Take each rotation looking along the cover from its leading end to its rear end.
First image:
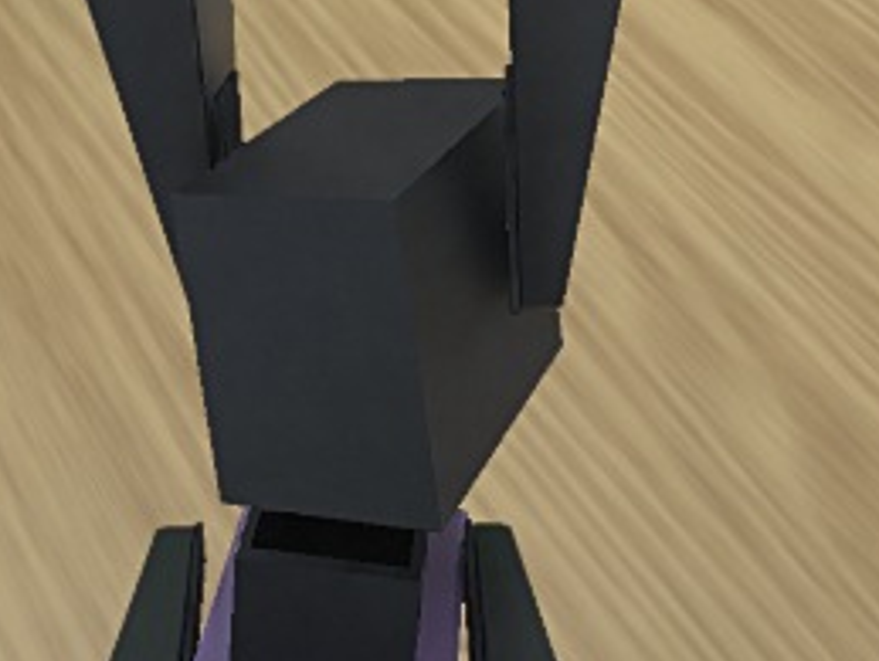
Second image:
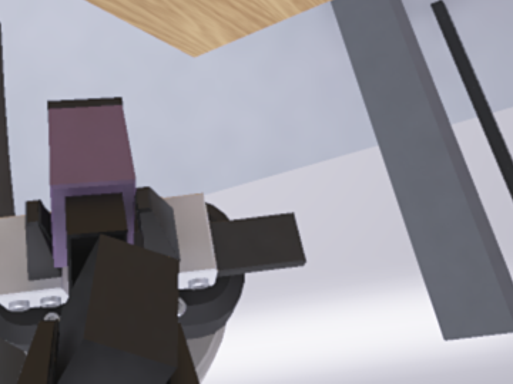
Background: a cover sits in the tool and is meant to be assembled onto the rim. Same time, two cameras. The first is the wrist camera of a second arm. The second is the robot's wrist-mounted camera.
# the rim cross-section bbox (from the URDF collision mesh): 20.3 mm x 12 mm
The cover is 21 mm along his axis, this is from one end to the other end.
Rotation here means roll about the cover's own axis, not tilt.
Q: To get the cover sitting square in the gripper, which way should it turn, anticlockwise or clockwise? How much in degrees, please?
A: Clockwise, 19°
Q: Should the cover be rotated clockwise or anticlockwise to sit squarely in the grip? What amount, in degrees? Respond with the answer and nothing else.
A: Clockwise, 19°
